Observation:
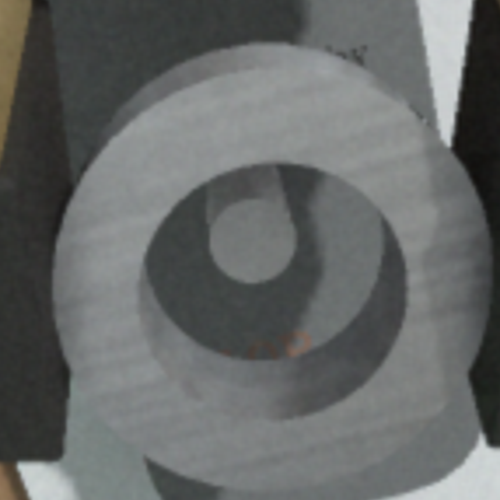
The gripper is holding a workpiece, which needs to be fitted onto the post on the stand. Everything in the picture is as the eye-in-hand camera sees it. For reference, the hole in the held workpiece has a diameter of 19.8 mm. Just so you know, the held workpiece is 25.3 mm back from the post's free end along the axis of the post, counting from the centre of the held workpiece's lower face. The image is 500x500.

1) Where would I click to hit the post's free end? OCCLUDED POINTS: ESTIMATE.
(252, 241)
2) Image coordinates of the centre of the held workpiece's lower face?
(263, 249)
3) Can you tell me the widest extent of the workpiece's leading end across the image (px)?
391 px
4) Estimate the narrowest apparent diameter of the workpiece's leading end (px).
377 px
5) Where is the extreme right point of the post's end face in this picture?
(295, 233)
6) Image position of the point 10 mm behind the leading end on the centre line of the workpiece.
(271, 289)
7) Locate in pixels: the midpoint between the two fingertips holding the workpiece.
(265, 347)
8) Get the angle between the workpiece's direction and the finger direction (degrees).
71 degrees
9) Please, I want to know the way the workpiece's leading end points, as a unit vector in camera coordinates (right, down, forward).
[-0.02, -0.47, 0.88]
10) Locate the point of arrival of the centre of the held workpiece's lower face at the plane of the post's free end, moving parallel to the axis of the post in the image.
(249, 176)
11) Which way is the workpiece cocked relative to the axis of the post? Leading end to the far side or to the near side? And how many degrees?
0 degrees
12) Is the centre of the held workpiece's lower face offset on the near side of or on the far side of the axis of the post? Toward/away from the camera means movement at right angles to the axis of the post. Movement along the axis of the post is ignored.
near side
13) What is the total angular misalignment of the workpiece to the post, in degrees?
0 degrees
